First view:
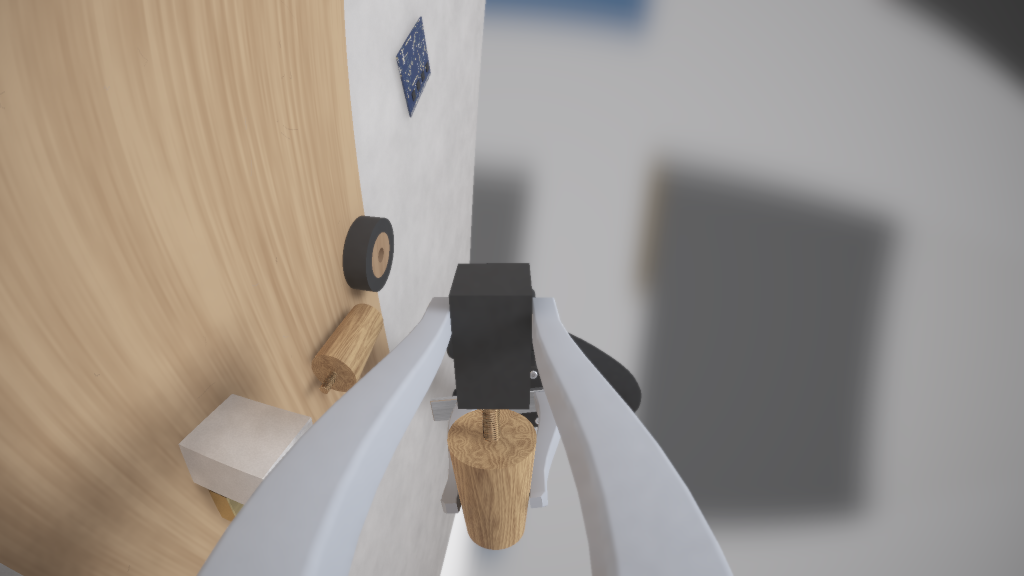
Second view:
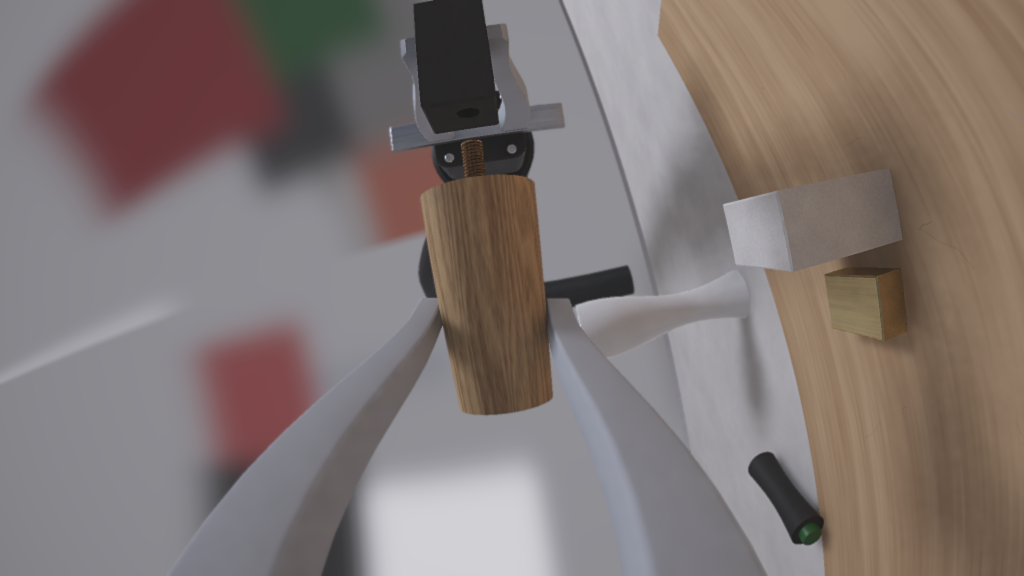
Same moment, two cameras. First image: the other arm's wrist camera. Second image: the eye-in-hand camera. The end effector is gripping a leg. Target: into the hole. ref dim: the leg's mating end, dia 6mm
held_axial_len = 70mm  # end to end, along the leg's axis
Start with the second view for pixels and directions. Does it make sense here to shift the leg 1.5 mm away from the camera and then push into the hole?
Yes. It's already straight, so go ahead.

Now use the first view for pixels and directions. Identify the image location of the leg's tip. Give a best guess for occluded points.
[490, 405]

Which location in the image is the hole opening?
[489, 384]

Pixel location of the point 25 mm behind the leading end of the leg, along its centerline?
[492, 457]

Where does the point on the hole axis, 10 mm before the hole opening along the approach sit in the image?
[490, 409]

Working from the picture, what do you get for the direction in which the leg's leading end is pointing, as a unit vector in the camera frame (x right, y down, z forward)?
[0.00, -0.90, -0.43]

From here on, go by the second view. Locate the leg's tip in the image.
[471, 143]

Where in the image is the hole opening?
[468, 113]

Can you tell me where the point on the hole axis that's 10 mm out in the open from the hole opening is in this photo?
[472, 145]

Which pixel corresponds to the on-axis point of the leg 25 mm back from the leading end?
[482, 232]

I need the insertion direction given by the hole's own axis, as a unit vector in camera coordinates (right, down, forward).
[-0.14, -0.99, 0.02]

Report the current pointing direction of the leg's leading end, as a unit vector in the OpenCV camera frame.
[-0.14, -0.99, 0.02]

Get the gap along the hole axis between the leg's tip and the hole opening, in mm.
9.8

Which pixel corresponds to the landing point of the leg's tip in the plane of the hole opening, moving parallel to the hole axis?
[467, 111]

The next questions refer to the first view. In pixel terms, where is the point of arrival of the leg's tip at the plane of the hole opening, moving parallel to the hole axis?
[489, 381]
